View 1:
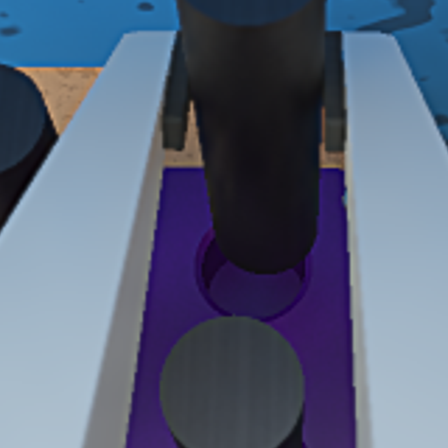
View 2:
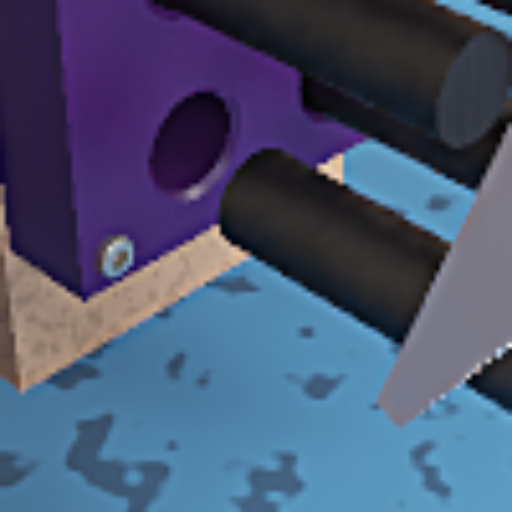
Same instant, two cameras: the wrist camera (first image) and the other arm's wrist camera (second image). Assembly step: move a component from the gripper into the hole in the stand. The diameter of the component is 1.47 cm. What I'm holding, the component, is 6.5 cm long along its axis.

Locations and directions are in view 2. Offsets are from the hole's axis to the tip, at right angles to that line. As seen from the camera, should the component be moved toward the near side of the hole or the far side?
far

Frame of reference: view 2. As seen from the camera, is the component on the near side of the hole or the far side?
near

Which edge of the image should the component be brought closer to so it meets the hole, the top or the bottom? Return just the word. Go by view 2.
top
